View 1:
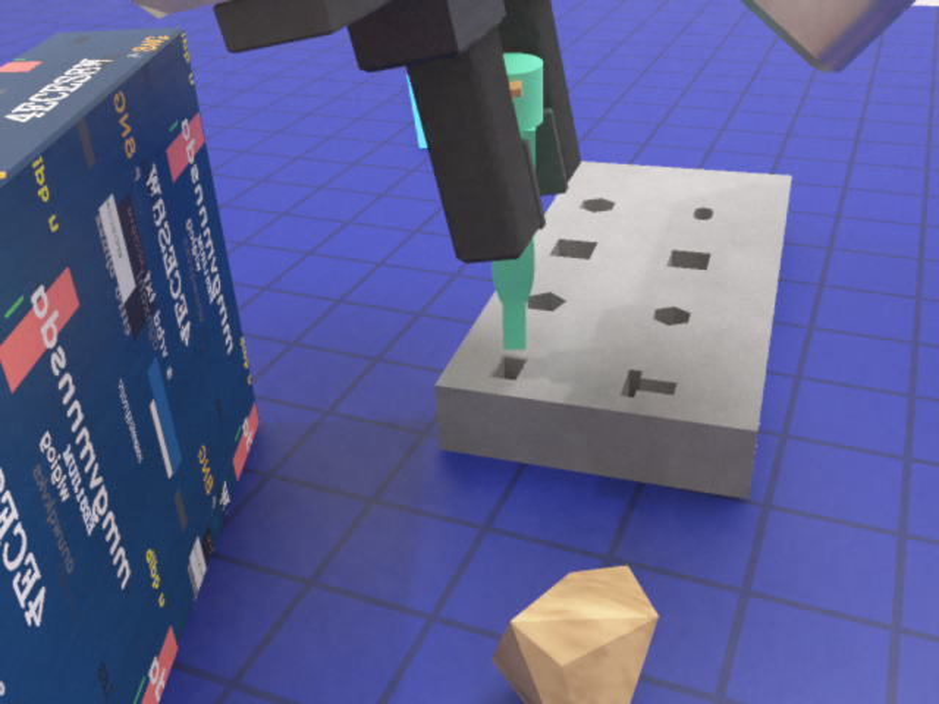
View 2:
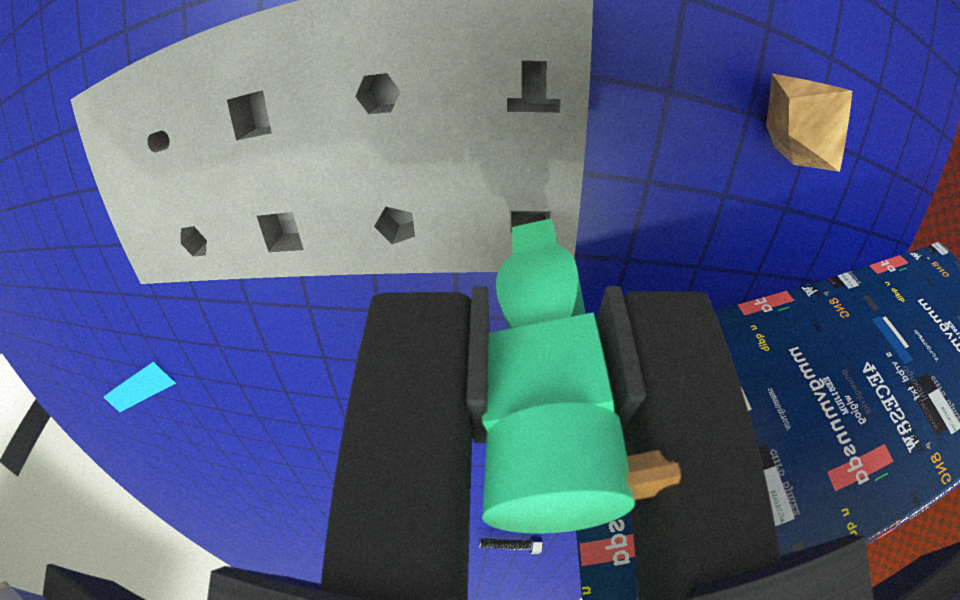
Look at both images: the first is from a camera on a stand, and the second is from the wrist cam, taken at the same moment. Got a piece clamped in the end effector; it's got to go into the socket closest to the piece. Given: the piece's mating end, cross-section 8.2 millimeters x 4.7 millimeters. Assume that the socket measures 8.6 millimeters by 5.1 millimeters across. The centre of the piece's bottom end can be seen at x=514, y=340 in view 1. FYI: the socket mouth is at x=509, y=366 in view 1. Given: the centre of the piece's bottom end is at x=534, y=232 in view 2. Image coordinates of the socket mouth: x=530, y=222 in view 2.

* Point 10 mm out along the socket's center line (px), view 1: x=508, y=325
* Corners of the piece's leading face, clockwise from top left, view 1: x=504, y=331, x=525, y=331, x=525, y=349, x=503, y=349
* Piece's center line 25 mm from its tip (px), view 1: x=513, y=228
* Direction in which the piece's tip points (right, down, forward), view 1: [0.04, 0.87, 0.49]
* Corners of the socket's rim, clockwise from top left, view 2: x=510, y=212, x=550, y=212, x=549, y=232, x=510, y=232
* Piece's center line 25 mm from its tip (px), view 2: x=543, y=311
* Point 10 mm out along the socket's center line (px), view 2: x=534, y=246
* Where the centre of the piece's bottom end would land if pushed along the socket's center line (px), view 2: x=531, y=216
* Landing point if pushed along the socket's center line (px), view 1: x=515, y=368
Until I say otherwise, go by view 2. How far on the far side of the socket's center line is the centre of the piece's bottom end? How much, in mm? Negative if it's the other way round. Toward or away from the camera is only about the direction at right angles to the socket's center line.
-1.4
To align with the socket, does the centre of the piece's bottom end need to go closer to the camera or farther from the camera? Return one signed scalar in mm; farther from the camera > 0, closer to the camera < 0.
1.4
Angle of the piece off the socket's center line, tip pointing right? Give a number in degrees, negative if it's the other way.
1.5
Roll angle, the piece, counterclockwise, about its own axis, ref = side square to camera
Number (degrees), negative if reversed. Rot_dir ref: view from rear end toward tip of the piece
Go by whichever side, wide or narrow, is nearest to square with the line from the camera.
7.3
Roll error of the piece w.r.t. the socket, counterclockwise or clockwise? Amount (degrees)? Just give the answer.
15.4 deg counterclockwise
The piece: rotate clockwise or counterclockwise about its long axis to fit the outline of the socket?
Clockwise
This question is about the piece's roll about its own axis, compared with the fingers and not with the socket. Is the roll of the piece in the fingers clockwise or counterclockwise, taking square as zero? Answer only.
Counterclockwise
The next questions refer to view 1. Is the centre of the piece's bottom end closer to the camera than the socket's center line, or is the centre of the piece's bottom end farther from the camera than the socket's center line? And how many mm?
0.7 mm closer
